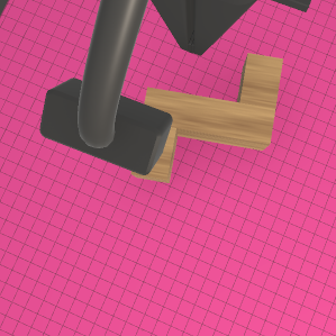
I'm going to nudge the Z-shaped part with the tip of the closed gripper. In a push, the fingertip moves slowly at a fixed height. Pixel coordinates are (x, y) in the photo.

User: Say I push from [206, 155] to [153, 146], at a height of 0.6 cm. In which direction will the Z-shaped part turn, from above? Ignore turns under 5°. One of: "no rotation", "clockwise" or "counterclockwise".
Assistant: clockwise
